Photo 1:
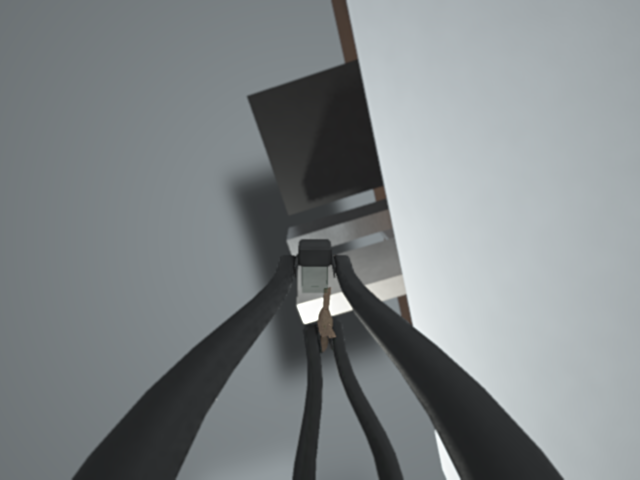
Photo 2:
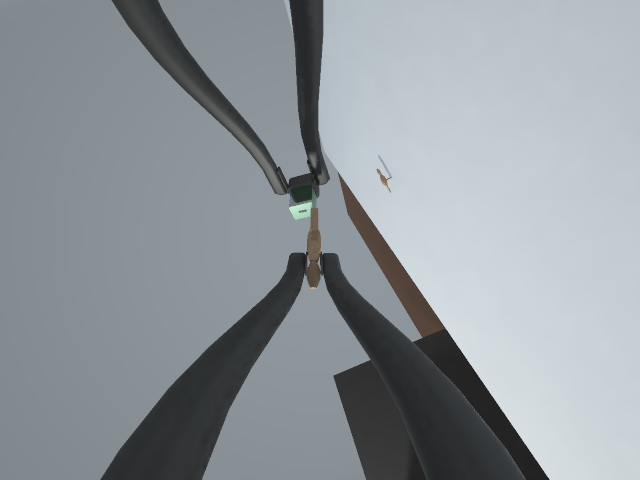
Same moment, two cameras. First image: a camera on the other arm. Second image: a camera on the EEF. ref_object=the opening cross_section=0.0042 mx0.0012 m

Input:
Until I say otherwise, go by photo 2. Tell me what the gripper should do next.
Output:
Swing the grasped component's rear end 6 degrees closer to the camera, pivoting on its tip. Roll it 19 degrees counterclockwise, as seen from its rear end. Shift the grasped component 0.006 m left and 0.002 m farther from the camera. Then slide it straight in.

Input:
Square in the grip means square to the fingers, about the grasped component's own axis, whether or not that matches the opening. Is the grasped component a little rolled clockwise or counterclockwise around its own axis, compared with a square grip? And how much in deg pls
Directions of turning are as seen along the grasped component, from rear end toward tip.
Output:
Hard to tell from this view: somewhere between 9 degrees clockwise and 33 degrees counterclockwise. A closer look or another angle would help.
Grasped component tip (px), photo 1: x=327, y=288
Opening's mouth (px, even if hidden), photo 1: x=314, y=287
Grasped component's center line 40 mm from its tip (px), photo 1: x=322, y=346
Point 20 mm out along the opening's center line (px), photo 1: x=314, y=321
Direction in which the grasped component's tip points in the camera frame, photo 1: [0.05, -0.90, -0.43]
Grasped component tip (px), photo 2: x=314, y=208
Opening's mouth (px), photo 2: x=302, y=211
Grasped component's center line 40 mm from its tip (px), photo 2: x=313, y=280
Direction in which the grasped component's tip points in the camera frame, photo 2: [0.01, -0.82, 0.58]
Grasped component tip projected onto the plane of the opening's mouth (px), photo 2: x=314, y=208
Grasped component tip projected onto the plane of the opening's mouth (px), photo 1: x=327, y=287
